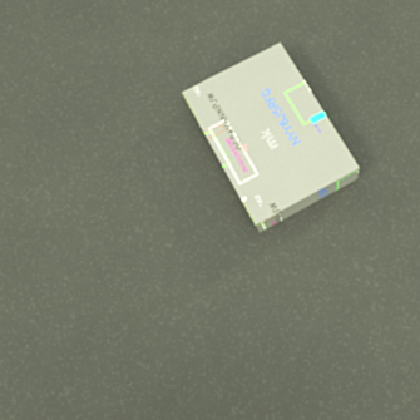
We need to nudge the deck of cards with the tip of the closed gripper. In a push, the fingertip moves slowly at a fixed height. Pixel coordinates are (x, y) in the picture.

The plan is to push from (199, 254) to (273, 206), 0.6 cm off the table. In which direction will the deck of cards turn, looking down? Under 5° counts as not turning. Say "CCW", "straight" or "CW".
CCW
